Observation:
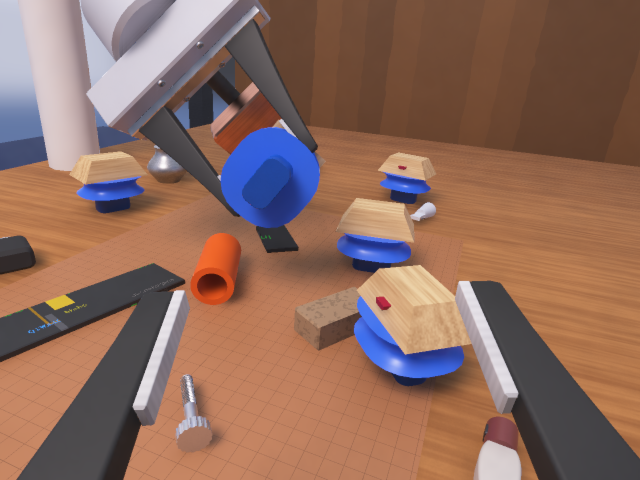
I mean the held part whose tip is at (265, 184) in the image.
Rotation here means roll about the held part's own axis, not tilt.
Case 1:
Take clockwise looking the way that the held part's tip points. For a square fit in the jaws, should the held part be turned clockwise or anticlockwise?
anticlockwise

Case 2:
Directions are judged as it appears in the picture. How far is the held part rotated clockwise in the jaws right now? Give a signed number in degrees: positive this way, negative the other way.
-9

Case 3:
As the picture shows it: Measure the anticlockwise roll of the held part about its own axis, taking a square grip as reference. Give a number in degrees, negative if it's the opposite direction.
9
